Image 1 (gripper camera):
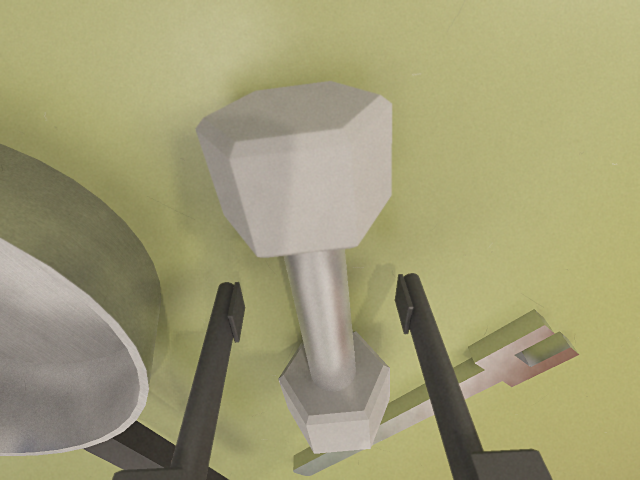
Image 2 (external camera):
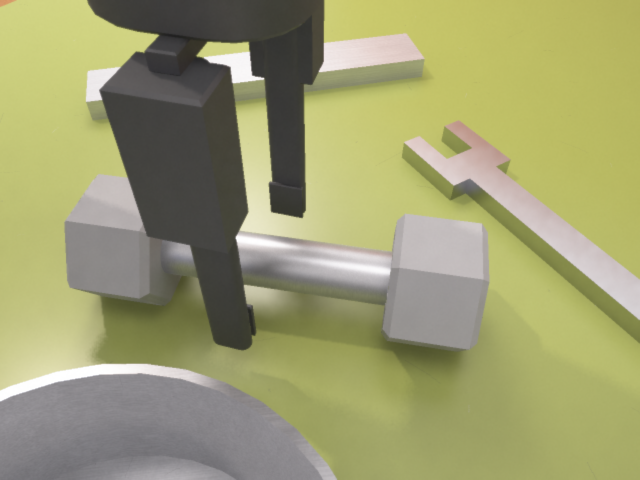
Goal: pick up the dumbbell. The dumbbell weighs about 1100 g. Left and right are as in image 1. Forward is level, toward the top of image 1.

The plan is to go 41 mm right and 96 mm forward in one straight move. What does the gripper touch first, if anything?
The dumbbell
